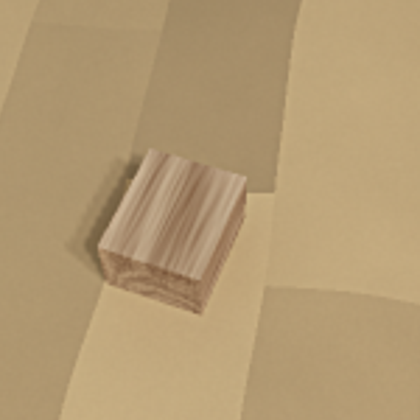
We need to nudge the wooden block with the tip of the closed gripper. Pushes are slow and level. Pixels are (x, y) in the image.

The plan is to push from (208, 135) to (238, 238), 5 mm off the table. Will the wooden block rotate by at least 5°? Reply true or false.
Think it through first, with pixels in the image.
In the image, it goes mostly down.
The center of mass is at (175, 230). Projected to the push's height, it's at (176, 237).
The push's line passes right of the center of mass.
Pushing down, right of the center of mass, turns it clockwise.
Answer: true
